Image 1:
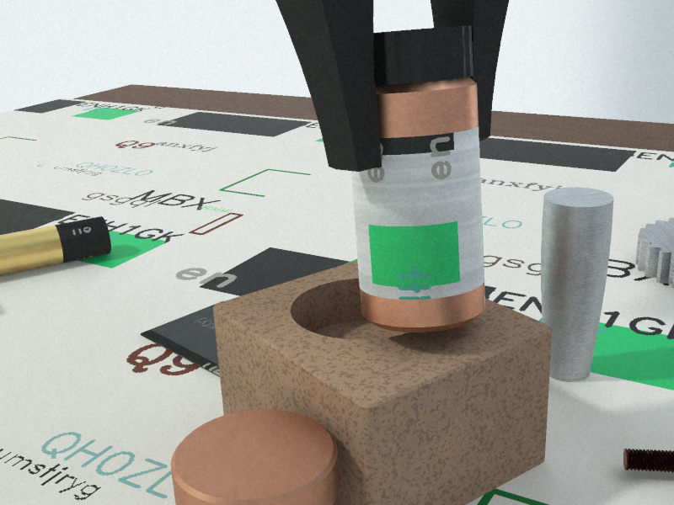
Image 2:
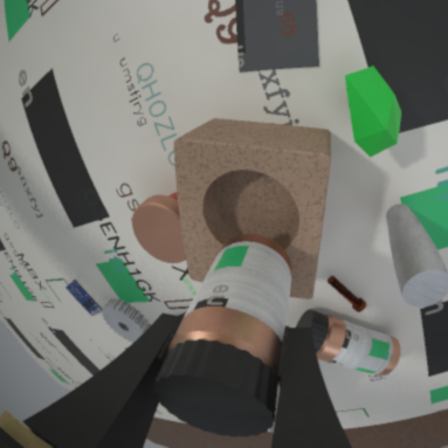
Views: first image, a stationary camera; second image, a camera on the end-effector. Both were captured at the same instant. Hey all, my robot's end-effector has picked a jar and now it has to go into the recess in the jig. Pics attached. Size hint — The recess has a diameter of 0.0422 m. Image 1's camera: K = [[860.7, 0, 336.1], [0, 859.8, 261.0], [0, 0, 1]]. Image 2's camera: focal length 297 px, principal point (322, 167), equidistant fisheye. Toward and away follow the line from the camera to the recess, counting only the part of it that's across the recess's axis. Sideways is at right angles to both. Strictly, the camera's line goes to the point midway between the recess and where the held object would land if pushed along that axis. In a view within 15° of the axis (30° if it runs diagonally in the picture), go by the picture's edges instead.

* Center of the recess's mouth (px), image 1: (363, 306)
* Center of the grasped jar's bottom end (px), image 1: (423, 314)
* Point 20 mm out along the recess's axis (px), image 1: (361, 240)
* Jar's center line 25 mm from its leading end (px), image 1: (418, 223)
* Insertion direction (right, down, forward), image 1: [0.04, 0.93, 0.37]
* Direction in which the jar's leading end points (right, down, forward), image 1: [0.08, 0.97, 0.24]
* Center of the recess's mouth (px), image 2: (249, 217)
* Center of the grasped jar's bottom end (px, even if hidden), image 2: (255, 264)
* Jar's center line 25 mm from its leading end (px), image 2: (244, 299)
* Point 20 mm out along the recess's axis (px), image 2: (236, 244)
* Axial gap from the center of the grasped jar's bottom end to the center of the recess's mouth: 4.1 mm
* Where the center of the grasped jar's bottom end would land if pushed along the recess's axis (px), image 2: (257, 259)
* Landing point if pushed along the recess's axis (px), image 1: (423, 328)
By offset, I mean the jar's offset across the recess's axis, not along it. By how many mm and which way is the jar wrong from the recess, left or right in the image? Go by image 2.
10.0 mm right
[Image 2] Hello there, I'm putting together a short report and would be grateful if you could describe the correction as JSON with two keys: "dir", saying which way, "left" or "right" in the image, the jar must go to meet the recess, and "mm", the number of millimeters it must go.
{"dir": "left", "mm": 10.0}
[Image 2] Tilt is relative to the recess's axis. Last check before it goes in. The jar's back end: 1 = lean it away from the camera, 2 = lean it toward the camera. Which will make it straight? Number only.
1
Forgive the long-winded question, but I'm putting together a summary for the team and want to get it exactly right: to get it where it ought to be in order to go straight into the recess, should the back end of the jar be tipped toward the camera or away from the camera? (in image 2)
Away
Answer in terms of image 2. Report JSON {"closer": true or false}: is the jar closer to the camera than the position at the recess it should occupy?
{"closer": false}
